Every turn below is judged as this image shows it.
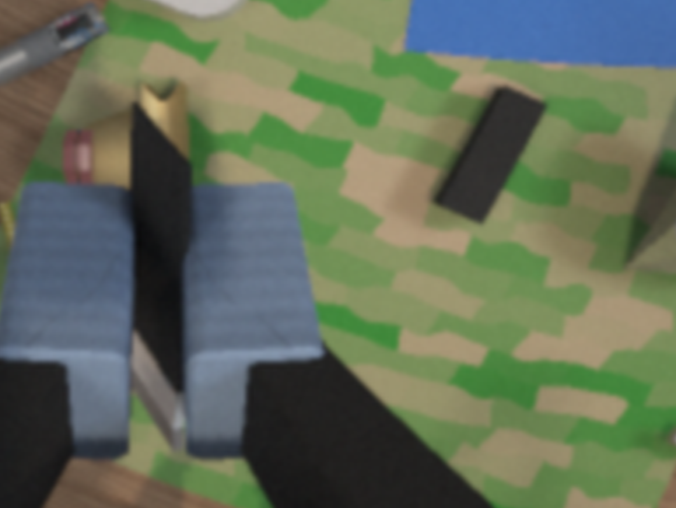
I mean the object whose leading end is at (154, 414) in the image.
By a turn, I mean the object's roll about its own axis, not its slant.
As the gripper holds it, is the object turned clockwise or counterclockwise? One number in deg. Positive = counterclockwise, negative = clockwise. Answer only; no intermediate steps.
23
